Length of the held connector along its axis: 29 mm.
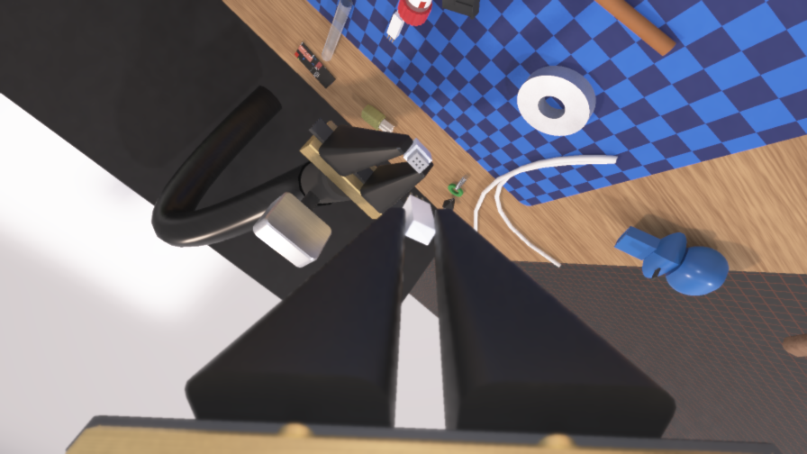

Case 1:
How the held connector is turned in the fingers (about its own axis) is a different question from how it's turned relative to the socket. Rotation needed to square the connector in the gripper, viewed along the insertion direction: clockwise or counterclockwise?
Counterclockwise

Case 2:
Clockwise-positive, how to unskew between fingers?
-27°

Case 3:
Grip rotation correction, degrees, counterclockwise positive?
+27°

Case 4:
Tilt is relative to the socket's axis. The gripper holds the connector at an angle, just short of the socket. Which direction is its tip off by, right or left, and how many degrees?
Left, 3 degrees

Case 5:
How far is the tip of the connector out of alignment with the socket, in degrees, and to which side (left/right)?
3 degrees, left

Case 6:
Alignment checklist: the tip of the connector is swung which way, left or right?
left

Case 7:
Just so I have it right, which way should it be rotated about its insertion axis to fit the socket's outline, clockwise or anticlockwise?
Clockwise

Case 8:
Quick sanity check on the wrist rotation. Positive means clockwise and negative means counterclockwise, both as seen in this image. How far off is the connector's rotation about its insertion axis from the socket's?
-18°

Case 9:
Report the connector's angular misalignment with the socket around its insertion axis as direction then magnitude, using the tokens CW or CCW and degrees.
CCW 18

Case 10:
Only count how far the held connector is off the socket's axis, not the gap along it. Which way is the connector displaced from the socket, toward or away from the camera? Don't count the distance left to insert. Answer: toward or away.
toward

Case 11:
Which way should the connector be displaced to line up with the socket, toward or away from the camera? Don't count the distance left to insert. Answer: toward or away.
away

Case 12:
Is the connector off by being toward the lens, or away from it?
Toward the lens, 6.8 mm.

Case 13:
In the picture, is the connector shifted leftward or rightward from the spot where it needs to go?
It's shifted leftward.

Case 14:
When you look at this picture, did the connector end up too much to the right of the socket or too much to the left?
left

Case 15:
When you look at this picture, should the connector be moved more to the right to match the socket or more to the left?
right
